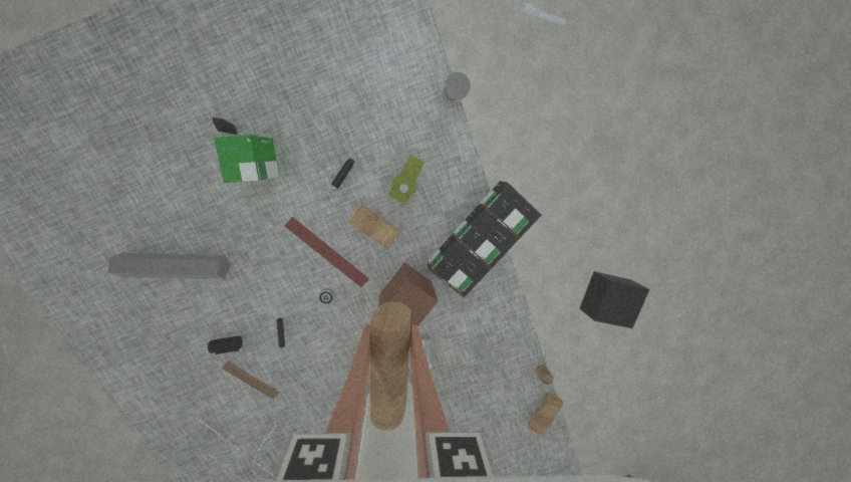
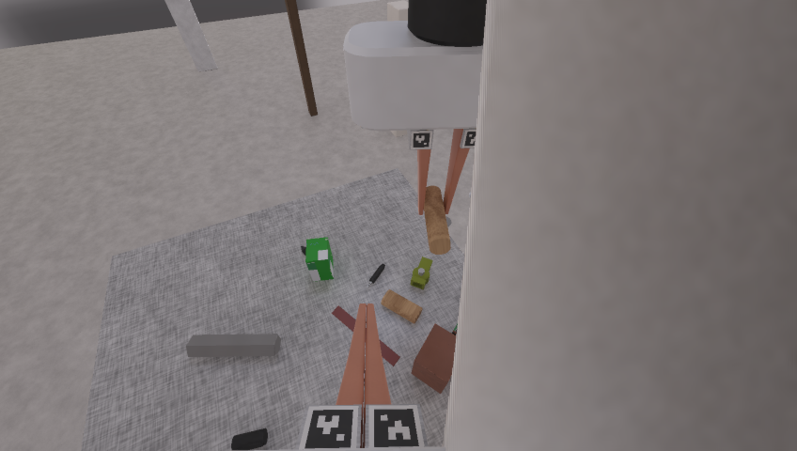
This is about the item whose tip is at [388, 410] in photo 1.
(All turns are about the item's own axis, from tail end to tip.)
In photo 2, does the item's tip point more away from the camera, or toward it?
toward
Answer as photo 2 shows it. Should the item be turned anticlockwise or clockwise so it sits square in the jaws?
clockwise
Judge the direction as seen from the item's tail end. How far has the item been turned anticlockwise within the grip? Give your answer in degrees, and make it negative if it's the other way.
-11
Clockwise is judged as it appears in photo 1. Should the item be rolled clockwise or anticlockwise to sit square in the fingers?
anticlockwise
